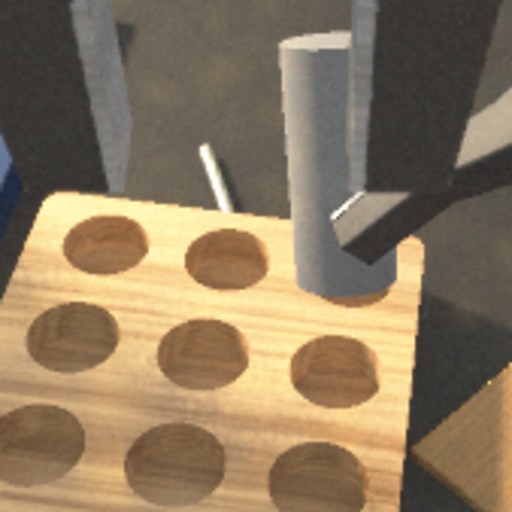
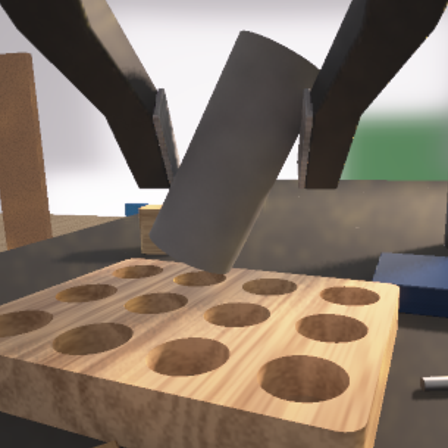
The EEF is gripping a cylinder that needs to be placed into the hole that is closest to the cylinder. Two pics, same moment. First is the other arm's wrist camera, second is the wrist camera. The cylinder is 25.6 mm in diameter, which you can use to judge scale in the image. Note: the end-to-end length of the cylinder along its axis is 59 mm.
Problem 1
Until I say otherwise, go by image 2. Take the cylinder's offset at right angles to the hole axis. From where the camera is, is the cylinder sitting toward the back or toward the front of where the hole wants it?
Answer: front
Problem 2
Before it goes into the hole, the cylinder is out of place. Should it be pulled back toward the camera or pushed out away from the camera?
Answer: Pushed out
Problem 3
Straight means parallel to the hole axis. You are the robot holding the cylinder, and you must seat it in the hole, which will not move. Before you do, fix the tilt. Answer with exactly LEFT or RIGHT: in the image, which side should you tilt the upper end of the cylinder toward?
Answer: LEFT
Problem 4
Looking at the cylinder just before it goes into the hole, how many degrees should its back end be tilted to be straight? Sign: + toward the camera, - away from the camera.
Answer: -6°
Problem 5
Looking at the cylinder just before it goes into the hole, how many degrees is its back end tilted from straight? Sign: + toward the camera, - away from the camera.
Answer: +6°
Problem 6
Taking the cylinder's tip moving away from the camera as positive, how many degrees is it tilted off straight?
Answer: 6°
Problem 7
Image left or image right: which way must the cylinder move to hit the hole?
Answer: Image left
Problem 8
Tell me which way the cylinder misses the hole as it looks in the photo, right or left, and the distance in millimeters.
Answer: Right, 2 millimeters
